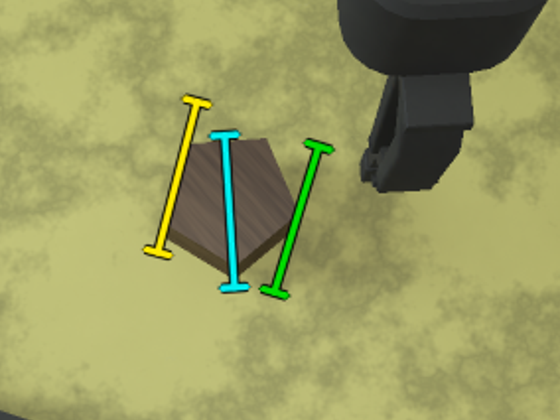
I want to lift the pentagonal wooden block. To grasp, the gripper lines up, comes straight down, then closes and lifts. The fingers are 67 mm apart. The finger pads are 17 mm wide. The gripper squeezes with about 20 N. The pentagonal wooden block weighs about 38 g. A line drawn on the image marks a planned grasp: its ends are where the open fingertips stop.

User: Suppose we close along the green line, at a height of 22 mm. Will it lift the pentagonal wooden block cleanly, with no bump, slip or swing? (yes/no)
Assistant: no
